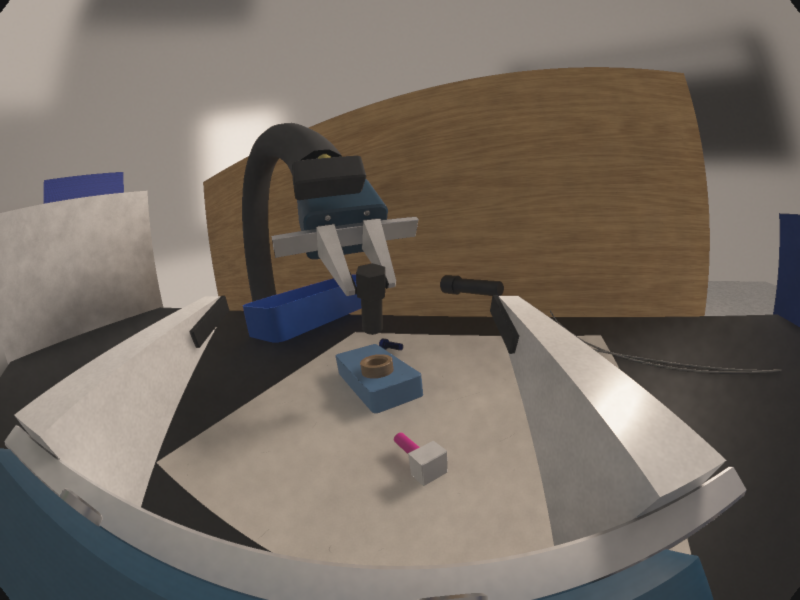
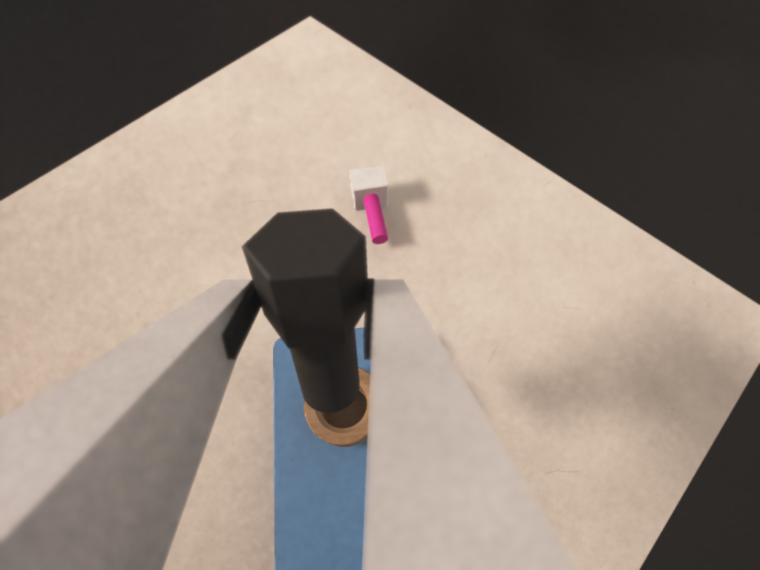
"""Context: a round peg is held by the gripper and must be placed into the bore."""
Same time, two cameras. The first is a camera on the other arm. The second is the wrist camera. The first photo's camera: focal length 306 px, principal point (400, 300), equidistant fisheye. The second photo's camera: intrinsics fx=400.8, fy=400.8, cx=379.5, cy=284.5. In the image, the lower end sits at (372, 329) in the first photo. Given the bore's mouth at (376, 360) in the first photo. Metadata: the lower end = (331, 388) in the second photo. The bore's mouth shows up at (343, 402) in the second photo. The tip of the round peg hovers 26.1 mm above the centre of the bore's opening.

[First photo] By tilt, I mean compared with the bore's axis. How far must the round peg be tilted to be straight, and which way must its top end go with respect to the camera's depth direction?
20 degrees, top end away from the camera
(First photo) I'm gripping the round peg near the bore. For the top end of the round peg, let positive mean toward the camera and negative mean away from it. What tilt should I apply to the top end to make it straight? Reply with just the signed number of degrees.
-20
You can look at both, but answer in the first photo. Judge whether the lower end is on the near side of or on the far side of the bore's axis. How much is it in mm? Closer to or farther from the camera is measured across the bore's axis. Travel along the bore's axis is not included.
0.5 mm to the far side
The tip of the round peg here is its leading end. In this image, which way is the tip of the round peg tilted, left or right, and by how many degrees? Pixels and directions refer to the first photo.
Left, 5 degrees
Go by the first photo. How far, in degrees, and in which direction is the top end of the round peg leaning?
5° to the right
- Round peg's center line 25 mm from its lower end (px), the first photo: (371, 302)
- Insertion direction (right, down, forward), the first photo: [0.11, 0.97, 0.22]
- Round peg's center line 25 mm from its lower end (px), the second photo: (320, 330)
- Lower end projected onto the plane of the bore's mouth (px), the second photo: (340, 403)
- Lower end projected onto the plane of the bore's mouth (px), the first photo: (376, 360)
